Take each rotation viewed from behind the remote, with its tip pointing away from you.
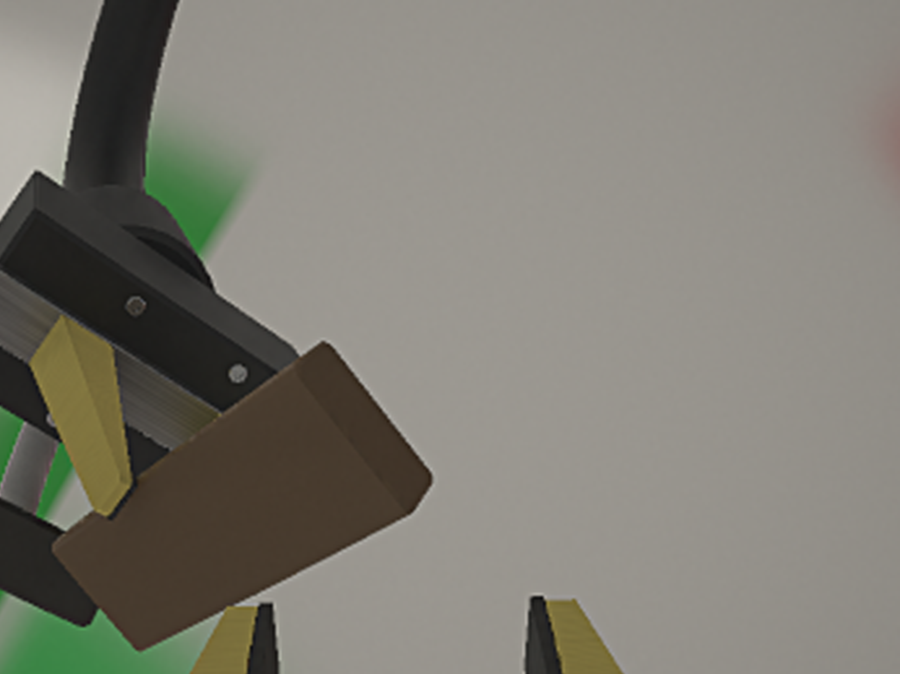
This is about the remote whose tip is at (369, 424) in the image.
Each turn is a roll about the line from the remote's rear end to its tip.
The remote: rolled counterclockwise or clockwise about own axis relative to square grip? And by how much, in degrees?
27° counterclockwise
